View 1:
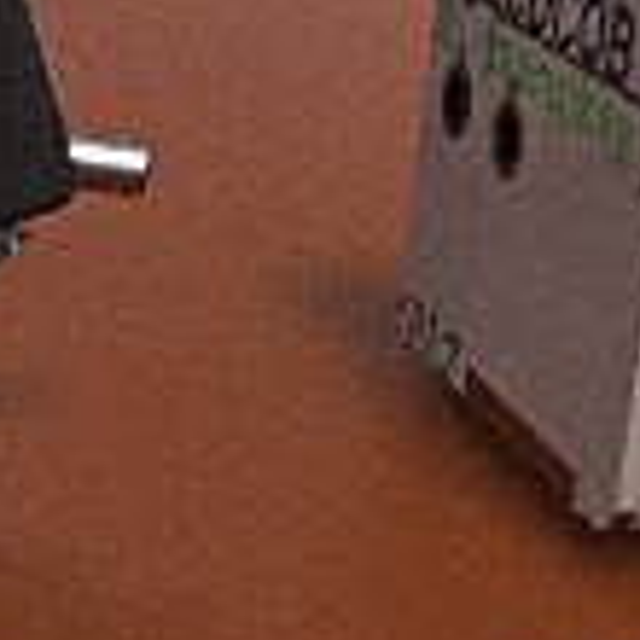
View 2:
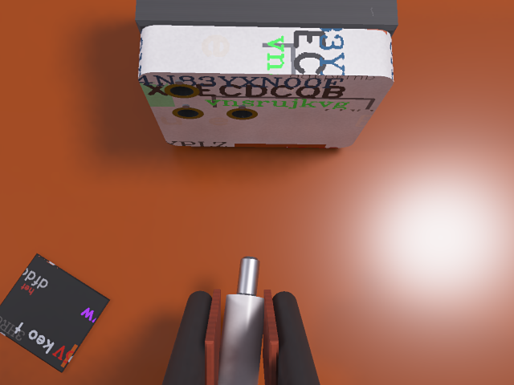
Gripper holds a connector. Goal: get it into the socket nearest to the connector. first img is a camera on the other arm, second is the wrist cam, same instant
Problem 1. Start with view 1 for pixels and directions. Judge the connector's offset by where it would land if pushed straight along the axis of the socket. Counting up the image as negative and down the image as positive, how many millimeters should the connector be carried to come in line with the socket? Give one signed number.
-4.3 mm
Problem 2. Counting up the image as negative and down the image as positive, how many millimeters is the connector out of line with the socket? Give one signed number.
+4.3 mm
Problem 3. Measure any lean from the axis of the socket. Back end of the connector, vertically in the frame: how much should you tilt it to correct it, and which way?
7°, down
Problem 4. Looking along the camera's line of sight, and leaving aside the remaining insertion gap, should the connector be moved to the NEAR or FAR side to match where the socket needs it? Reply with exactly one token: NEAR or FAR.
FAR
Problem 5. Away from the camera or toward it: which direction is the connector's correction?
Away from the camera.
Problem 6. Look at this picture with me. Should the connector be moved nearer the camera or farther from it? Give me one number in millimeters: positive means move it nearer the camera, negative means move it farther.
-1.6 mm
